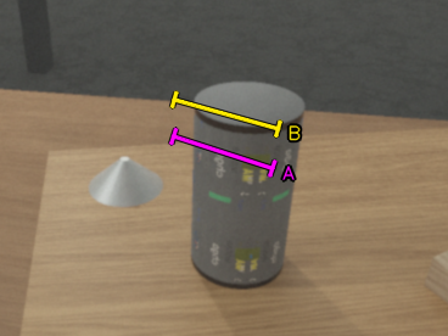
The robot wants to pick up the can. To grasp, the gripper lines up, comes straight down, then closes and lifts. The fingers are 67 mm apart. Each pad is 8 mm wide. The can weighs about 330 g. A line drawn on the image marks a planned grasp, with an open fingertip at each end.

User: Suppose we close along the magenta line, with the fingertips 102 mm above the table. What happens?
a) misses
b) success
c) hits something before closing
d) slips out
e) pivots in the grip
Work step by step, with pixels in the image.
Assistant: Open fingertips: [173, 136] and [272, 168]
Way in: clear.
The fingers overlap it by 20 mm from their tips.
They meet a corner or a slope.
That's too steep for friction to hold.
Answer: d
